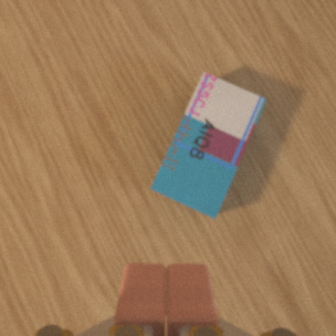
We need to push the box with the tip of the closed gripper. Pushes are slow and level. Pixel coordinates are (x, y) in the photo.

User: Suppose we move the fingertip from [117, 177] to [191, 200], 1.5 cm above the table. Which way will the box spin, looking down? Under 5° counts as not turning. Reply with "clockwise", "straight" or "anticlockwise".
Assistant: anticlockwise
